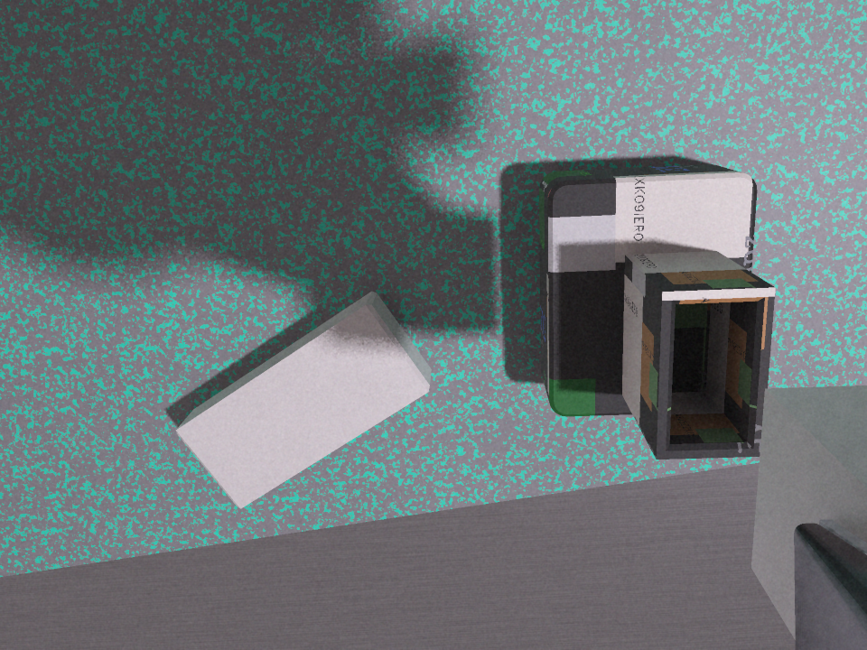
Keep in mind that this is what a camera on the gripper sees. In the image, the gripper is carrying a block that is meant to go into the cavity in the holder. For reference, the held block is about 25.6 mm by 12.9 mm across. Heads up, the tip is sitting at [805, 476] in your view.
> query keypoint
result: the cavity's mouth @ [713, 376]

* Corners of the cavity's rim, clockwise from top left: [676, 305], [759, 302], [748, 444], [670, 446]
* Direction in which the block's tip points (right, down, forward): [0.04, -0.29, 0.96]
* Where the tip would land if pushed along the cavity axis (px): [714, 374]
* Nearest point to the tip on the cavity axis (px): [805, 480]
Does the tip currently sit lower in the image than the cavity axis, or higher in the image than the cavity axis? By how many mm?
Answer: Higher, 0.5 mm
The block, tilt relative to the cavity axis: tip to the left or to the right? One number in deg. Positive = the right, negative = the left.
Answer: 0
